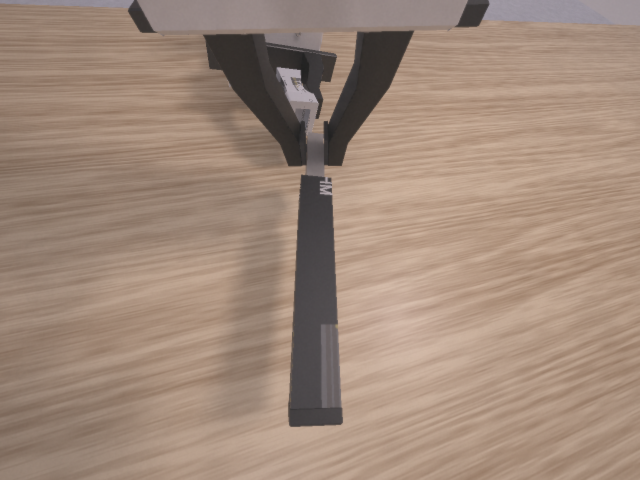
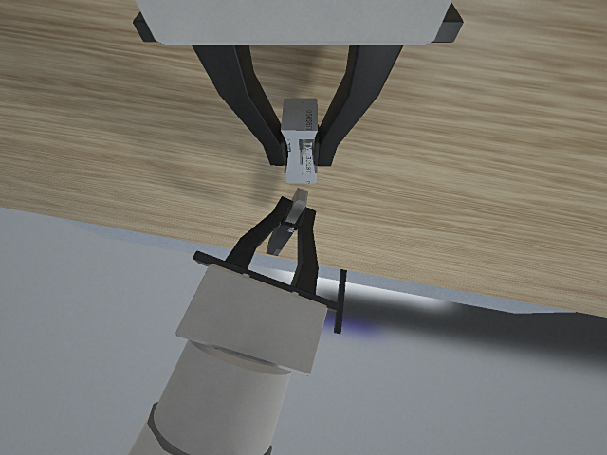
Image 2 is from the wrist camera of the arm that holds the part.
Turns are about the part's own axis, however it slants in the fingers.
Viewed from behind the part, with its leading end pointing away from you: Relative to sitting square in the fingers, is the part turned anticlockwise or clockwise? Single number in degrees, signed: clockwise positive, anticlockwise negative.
0
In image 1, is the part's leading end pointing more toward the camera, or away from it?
toward
